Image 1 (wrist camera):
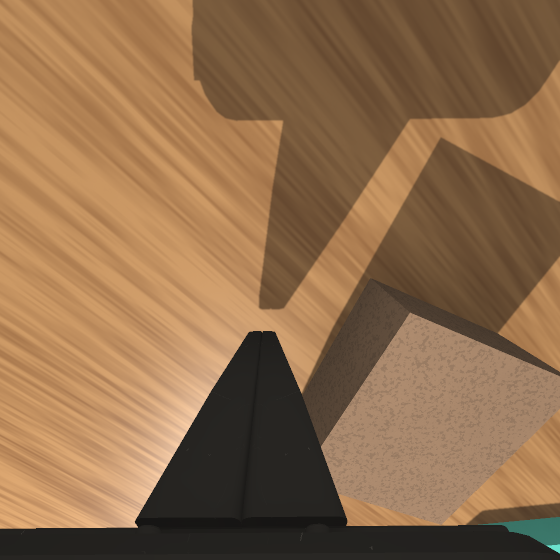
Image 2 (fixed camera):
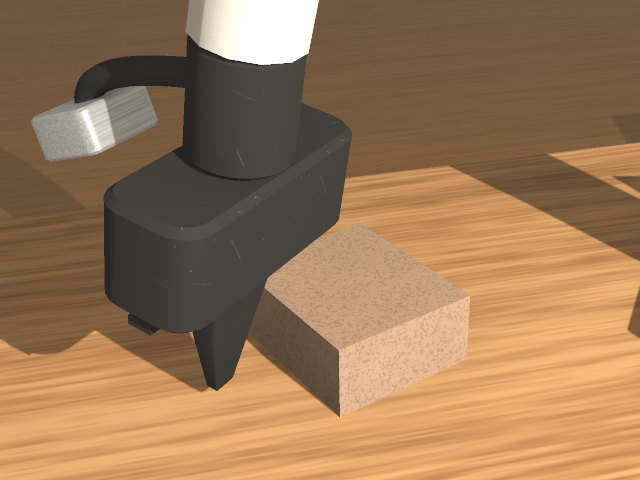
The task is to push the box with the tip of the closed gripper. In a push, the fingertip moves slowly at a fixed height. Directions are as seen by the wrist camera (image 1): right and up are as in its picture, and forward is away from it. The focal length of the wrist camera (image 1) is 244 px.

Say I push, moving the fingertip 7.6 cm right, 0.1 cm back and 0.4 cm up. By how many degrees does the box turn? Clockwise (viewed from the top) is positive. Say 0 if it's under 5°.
33

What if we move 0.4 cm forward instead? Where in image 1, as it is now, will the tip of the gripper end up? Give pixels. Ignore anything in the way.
(262, 333)

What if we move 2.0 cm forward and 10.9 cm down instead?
(264, 504)
